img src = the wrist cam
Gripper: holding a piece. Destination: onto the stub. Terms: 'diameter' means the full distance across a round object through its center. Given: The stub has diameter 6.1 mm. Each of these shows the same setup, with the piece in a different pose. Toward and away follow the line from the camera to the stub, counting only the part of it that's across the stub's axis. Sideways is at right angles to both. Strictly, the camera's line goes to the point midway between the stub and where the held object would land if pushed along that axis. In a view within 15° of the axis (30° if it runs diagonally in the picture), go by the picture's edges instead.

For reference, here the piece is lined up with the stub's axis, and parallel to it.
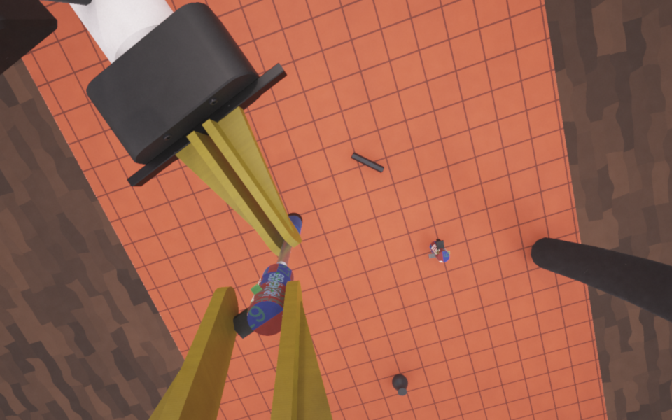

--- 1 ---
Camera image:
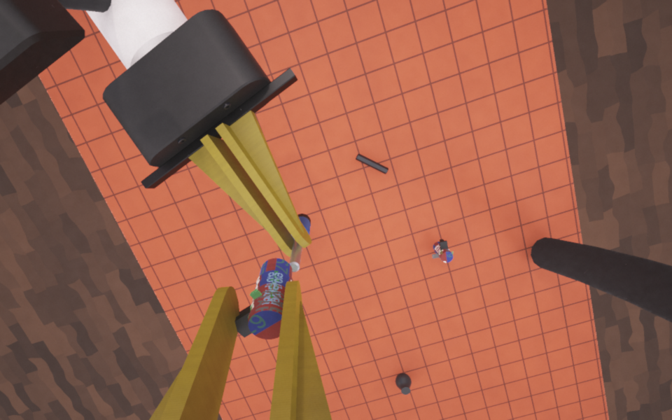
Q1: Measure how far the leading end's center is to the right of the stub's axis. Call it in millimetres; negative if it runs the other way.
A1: -8.0

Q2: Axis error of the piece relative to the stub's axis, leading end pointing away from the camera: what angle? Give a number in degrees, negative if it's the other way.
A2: -10.8
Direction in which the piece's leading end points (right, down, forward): [-0.06, -0.43, 0.90]

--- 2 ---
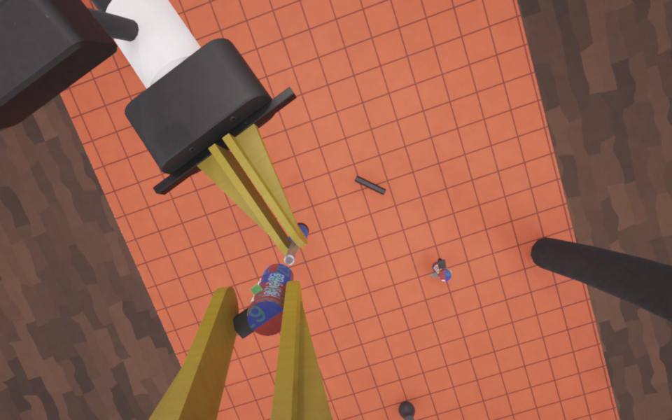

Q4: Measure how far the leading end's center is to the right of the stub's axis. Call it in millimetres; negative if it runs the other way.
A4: -1.7

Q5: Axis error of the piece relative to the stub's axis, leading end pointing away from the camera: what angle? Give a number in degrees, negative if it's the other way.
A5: -5.7
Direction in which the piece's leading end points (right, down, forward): [-0.04, -0.24, 0.97]

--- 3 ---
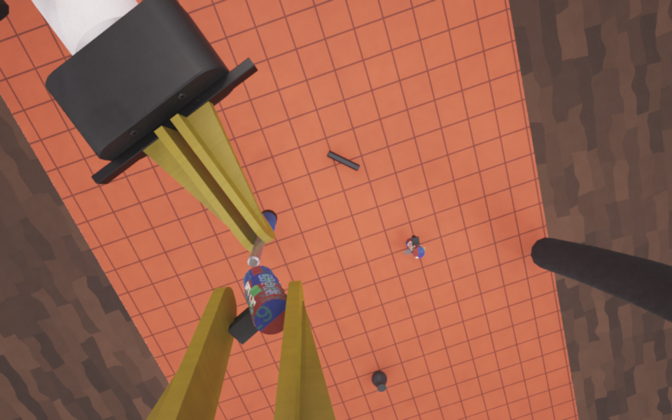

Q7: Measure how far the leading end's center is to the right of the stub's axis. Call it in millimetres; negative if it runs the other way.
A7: 5.1

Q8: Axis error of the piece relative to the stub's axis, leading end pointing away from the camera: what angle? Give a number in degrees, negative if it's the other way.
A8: 5.9
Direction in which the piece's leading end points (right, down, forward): [-0.37, -0.21, 0.90]

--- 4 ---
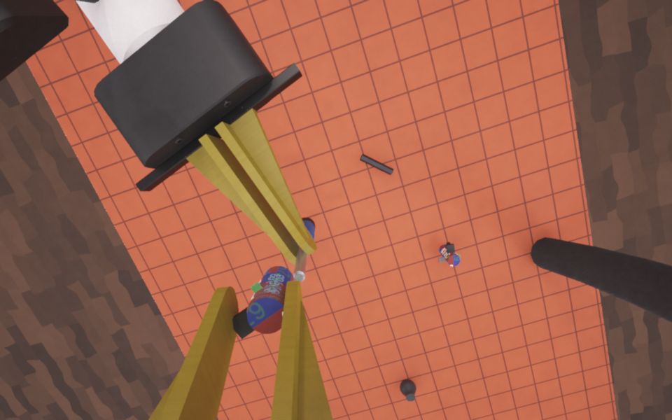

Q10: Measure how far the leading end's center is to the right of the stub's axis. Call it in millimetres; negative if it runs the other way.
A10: -9.5

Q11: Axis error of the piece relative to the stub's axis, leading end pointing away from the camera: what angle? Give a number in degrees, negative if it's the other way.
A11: 4.2
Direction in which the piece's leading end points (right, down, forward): [-0.04, -0.17, 0.99]
